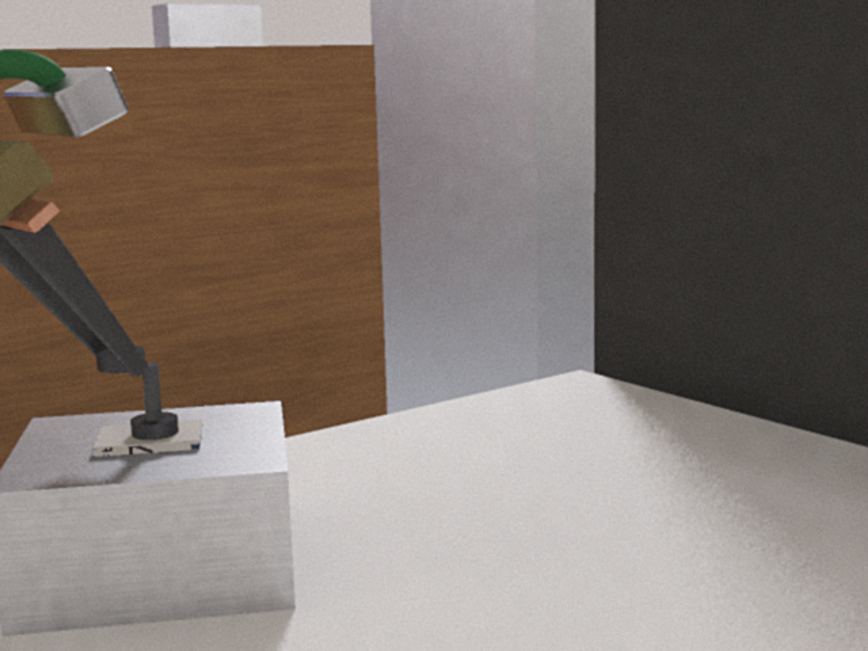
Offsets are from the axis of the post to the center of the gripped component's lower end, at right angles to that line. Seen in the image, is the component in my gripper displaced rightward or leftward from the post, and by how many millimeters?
Leftward, 14.9 mm

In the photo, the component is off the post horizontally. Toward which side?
The left side
